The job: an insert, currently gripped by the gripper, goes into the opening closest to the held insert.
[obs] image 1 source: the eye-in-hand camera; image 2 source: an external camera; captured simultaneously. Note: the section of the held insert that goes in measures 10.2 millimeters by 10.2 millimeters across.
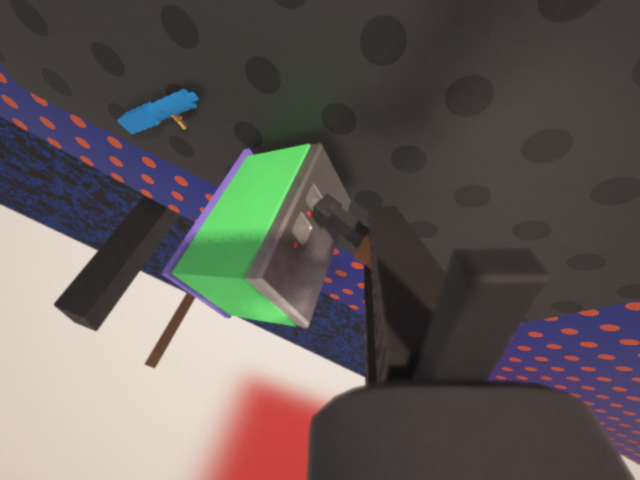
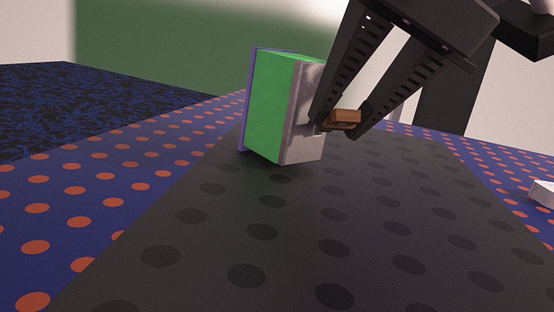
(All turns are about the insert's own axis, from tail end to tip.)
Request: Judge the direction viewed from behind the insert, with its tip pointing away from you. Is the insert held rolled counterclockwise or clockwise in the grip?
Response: counterclockwise
